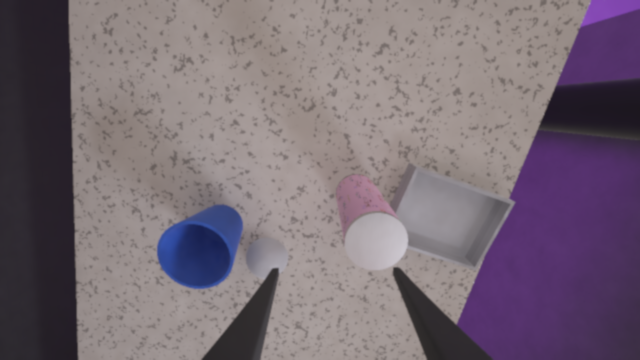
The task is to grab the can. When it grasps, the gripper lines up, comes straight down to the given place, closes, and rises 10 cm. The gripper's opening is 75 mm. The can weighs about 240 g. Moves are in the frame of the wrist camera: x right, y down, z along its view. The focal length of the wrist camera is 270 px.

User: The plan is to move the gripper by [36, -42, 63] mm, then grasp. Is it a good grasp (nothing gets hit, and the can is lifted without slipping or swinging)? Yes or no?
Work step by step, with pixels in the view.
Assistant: Open fingertips: [330, 200] and [414, 200]
Their height above the table: 111 mm
Way in: clear.
The fingers overlap it by 23 mm from their tips.
They meet a corner or a slope.
That's too steep for friction to hold.
Answer: No

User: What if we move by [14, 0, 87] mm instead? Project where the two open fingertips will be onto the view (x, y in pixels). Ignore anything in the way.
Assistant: [306, 241] and [382, 240]

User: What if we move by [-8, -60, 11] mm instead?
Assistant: [270, 179] and [377, 179]

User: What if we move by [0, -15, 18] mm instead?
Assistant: [282, 242] and [386, 241]

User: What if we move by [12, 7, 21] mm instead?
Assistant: [300, 270] and [402, 270]

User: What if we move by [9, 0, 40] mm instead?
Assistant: [298, 254] and [390, 253]

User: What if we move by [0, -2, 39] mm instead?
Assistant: [286, 252] and [379, 252]

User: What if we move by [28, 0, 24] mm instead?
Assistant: [321, 260] and [421, 259]

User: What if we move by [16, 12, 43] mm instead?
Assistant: [306, 267] and [398, 267]
